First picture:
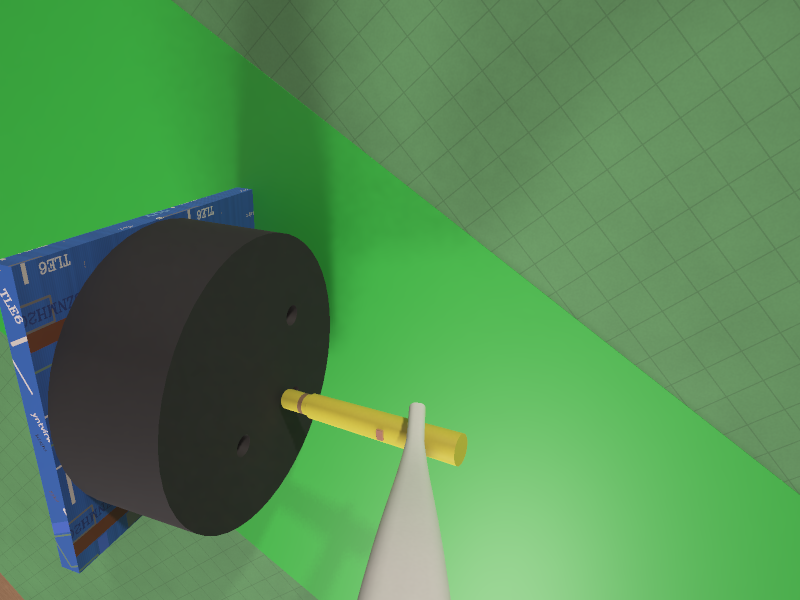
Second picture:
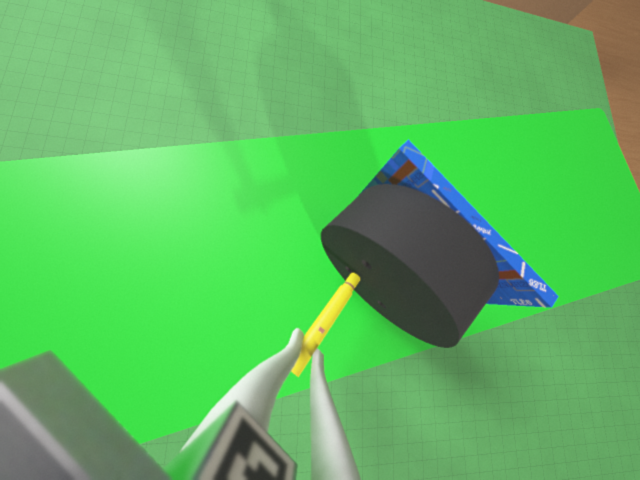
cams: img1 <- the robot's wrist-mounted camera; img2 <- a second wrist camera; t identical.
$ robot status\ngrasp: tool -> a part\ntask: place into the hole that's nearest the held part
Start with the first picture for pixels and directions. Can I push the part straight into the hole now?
Not yet. Swing the part's tail end 13° further from the camera, pivoting on its tip. Move the part 1.4 mm toward the top of the picture and 9.3 mm further from the camera. Then guide it straight in.
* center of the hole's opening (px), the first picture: (294, 395)
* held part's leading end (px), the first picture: (287, 398)
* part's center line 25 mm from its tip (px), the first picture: (346, 416)
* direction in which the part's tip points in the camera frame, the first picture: [-0.85, -0.14, 0.50]
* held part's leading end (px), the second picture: (355, 276)
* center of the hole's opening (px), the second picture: (349, 270)
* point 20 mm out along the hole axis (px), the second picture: (328, 291)
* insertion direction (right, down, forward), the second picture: [0.70, -0.66, 0.26]
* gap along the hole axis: 2.3 mm
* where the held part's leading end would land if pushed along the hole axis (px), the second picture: (357, 274)
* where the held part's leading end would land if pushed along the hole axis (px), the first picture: (281, 397)

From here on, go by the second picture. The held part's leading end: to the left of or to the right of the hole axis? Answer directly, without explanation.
right
